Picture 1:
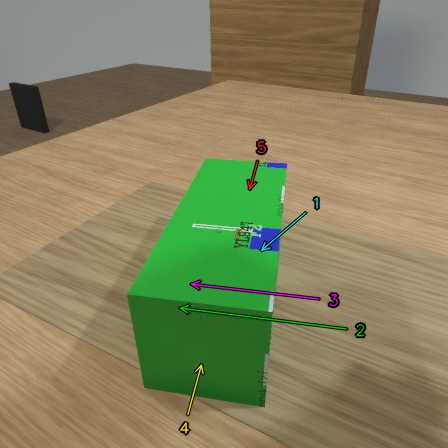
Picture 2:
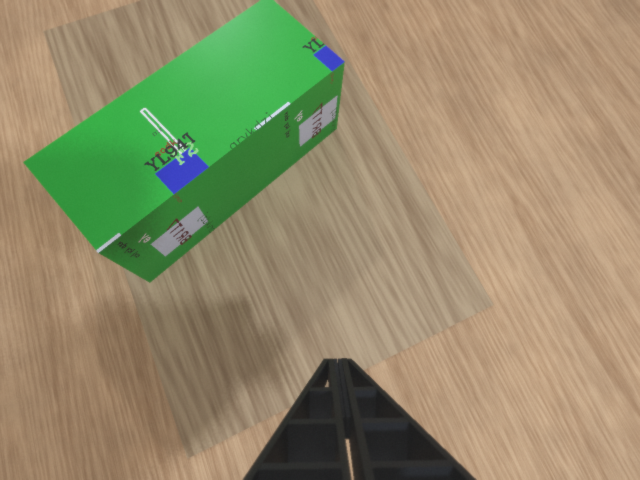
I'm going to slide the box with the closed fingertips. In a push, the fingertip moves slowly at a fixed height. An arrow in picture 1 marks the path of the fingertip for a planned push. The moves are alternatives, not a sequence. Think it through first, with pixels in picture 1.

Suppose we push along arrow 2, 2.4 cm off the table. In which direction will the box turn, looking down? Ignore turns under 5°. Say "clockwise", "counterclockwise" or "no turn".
Center of mass: (228, 255)
Path: (346, 328) to (180, 308)
Looking along the push, its line passes 4.6 cm left of the center of mass.
Pushing on the left turns it clockwise.
Answer: clockwise

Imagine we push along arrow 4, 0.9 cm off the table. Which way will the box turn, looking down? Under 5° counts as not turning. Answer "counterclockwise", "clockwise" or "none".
Center of mass: (228, 255)
Path: (187, 414) to (201, 365)
Looking along the push, its line passes 0.4 cm left of the center of mass.
That leaves almost no lever to turn it.
Answer: none

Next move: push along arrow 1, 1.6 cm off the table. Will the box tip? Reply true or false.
Center of mass: (228, 255)
Path: (305, 212) to (261, 250)
The push is 1.6 cm up, and the edge of the base is 4.3 cm past the center of mass.
Tipping takes table friction over about 2.7, and most tables have less.
Answer: false
